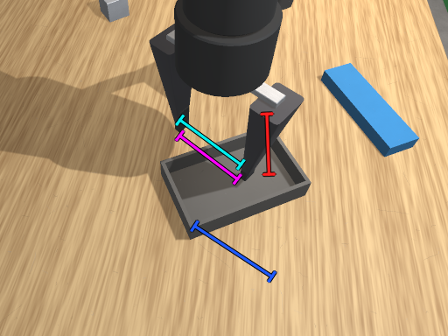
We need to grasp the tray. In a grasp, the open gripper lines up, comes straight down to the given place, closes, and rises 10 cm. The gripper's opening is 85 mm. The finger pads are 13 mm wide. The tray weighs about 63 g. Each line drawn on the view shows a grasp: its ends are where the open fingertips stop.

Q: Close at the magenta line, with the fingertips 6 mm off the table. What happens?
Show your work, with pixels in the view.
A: Open fingertips: [179, 135] and [237, 179]
Way in: clear.
The fingers overlap it by 20 mm from their tips.
Width at the pads: 10 mm
Once gripped, the pads press on it head-on.
Weight: about 63 g
Center of mass: [232, 180], 40 mm horizontally from the middle of where it's gripped
The pads can hold that.
Answer: It's held firmly, and lifts cleanly.
